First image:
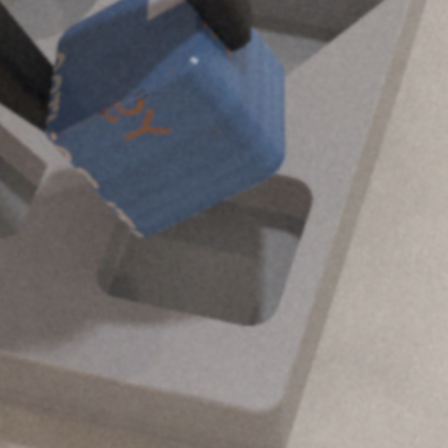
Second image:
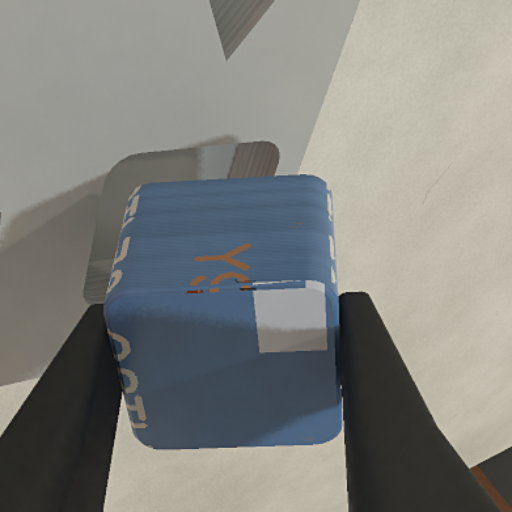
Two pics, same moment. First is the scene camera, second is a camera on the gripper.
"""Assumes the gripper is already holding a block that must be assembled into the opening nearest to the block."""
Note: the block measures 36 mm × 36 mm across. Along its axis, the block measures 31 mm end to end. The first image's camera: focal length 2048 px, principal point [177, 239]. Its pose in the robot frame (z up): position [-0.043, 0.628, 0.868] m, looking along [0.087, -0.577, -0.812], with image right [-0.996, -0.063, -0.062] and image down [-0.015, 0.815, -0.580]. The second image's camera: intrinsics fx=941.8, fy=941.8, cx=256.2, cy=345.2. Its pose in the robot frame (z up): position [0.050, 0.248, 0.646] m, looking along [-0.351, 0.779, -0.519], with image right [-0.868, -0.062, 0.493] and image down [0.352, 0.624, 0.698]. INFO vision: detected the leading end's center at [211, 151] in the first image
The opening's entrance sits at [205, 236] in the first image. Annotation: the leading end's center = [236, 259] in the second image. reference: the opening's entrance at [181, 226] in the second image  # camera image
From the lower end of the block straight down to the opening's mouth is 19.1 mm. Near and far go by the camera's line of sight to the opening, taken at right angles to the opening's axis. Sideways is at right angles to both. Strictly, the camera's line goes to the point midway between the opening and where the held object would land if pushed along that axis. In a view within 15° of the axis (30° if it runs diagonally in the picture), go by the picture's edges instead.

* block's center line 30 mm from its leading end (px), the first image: [126, 50]
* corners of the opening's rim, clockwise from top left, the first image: [144, 146], [319, 182], [270, 332], [87, 291]
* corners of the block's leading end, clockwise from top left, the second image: [129, 185], [326, 174], [332, 325], [159, 333]
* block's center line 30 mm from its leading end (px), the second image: [228, 371]
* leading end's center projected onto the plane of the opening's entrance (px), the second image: [189, 196]
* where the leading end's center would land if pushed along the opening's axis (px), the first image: [216, 207]
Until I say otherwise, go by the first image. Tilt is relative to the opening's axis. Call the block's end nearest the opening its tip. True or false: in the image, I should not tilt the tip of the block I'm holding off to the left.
False
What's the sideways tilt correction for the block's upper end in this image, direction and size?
Right, 30°
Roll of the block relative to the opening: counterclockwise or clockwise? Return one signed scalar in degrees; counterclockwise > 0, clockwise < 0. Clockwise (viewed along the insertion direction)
19
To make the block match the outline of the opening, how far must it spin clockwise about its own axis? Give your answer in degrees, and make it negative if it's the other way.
19
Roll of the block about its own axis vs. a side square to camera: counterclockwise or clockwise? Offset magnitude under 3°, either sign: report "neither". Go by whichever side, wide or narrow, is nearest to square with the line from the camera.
clockwise
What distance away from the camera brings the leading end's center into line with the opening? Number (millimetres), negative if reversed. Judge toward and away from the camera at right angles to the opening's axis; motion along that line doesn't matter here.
-7.2
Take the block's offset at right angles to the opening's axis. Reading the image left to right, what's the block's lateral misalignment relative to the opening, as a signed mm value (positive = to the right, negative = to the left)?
+2.7 mm
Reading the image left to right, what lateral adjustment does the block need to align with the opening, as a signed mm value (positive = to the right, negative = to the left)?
-2.7 mm
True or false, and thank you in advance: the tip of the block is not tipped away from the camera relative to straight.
True
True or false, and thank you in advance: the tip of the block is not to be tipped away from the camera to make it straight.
False
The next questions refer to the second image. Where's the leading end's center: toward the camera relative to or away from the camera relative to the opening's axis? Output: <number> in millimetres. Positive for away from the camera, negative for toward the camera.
-5.9
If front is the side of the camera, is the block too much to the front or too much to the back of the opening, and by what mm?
Too much to the front, 5.9 mm.
